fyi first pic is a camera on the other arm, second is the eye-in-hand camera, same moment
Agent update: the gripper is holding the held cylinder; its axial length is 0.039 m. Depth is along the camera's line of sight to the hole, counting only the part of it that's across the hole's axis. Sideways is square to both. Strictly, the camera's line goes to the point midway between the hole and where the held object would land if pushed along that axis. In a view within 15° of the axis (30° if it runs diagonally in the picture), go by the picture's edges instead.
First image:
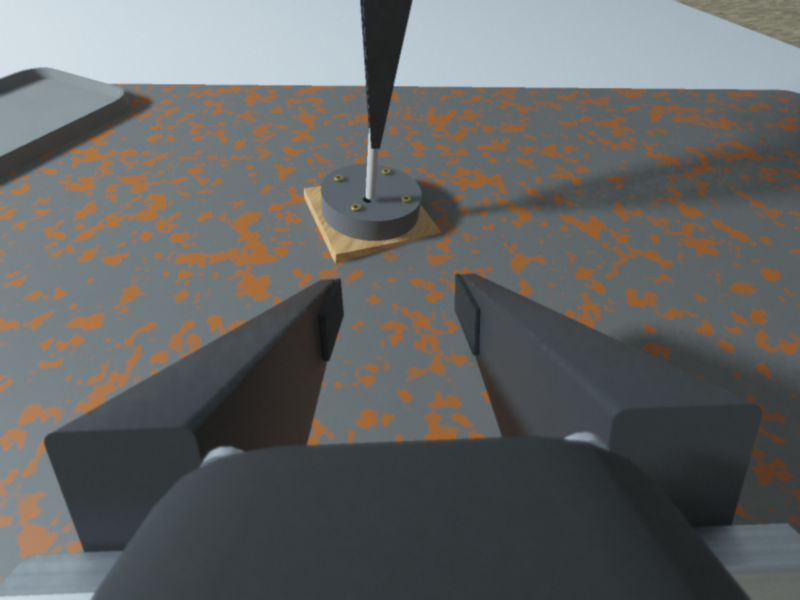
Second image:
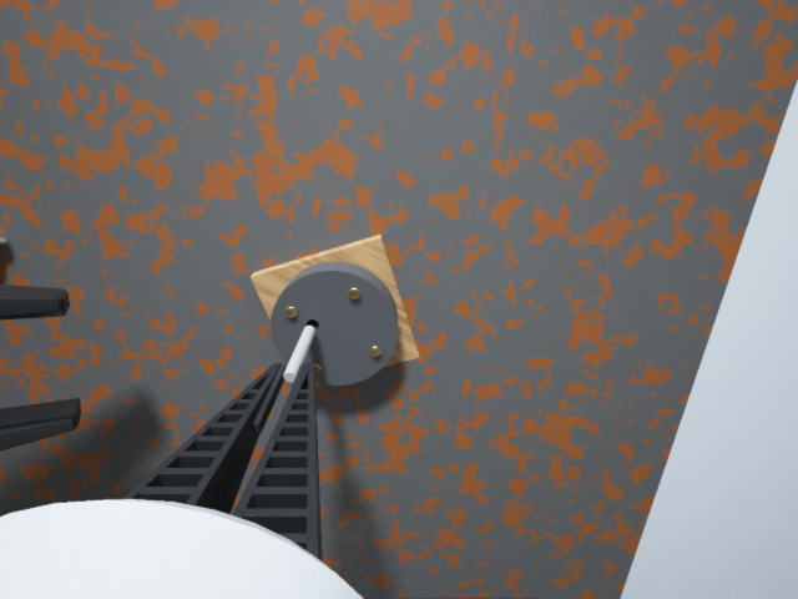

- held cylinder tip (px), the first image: (370,197)
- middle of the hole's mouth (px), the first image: (367,199)
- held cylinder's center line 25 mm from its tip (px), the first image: (373,155)
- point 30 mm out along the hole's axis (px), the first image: (370,148)
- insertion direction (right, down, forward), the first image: [-0.10, 0.67, 0.73]
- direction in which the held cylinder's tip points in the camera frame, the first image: [-0.10, 0.67, 0.73]
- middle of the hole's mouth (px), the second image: (312,325)
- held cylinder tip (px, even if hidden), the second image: (309,330)
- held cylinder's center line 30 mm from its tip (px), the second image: (295,364)
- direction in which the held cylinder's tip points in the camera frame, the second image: [0.00, -0.37, 0.93]
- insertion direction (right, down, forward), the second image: [0.00, -0.37, 0.93]
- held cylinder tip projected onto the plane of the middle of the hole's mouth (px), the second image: (310,328)
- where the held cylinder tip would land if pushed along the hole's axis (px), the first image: (370,200)
